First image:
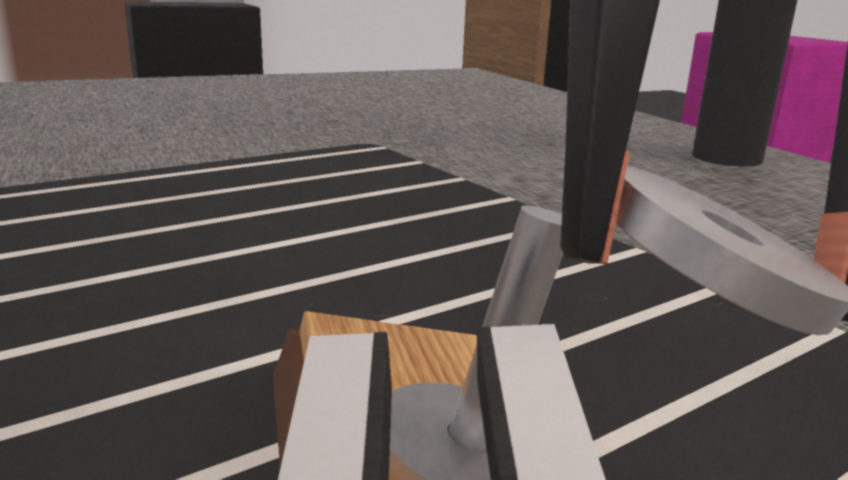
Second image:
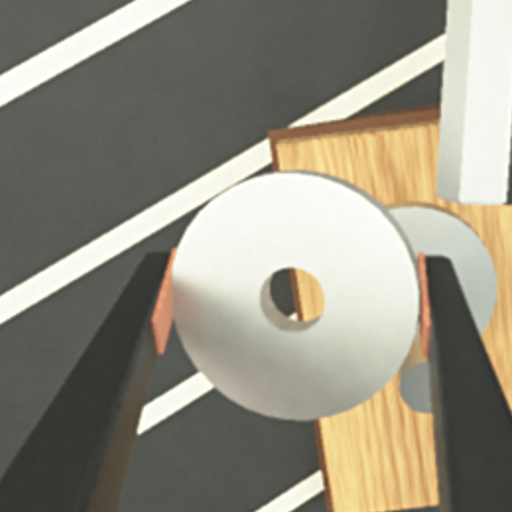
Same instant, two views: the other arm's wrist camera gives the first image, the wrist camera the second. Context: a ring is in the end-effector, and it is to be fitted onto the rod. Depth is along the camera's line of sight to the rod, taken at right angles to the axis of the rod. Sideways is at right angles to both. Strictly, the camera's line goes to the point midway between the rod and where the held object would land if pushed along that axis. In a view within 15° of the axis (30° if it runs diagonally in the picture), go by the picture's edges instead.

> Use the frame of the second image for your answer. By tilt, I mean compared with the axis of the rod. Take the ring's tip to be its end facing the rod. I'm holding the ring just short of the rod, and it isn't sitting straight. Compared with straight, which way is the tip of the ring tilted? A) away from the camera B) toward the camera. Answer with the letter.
A
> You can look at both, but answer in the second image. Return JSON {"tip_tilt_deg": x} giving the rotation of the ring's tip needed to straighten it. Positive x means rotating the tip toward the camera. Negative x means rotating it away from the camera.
{"tip_tilt_deg": 5.5}
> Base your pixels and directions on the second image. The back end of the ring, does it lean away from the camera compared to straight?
No
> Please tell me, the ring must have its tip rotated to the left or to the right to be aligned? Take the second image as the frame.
To the left.
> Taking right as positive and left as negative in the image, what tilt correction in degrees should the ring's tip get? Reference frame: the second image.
-8.7°
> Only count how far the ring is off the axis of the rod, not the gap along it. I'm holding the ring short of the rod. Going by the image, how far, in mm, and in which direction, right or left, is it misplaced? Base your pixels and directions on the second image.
23.9 mm, left
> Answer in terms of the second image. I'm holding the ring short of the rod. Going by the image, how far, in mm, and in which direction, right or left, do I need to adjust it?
23.9 mm, right
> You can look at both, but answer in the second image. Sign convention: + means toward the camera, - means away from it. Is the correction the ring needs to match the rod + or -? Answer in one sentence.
The correction is -.
